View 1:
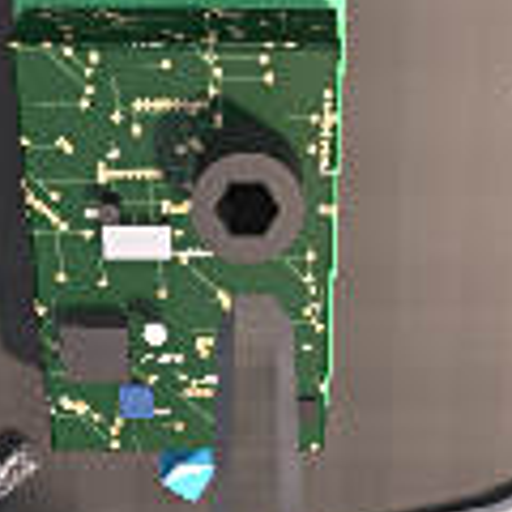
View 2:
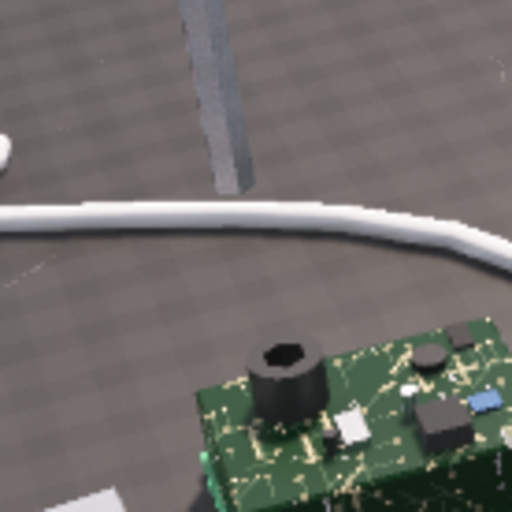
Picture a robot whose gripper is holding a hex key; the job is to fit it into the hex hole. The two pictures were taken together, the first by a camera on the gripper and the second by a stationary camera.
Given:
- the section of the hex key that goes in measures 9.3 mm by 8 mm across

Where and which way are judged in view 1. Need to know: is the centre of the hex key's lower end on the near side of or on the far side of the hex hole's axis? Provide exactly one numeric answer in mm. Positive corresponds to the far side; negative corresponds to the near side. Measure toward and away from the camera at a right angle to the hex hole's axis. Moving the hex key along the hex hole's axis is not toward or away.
-4
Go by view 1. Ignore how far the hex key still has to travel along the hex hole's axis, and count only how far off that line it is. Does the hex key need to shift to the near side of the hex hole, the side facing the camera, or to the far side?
far
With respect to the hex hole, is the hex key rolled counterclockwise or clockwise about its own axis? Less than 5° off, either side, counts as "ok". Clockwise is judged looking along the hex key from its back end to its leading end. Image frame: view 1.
ok
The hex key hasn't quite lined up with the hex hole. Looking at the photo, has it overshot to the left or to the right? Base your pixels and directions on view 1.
It has overshot to the right.
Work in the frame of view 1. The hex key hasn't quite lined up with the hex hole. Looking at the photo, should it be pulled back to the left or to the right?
It should be pulled back to the left.
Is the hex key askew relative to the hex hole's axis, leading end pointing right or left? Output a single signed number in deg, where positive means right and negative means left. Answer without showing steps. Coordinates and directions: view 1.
0
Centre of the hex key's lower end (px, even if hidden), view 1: [255, 323]
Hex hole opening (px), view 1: [247, 209]
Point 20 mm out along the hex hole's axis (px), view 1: [246, 270]
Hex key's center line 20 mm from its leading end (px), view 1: [255, 407]
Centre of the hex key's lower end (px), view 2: [235, 185]
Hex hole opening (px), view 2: [284, 355]
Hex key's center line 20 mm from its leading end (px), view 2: [219, 100]
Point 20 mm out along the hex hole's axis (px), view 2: [270, 277]
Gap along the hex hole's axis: 43 mm
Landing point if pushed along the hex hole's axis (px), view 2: [266, 356]
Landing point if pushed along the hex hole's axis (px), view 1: [255, 184]
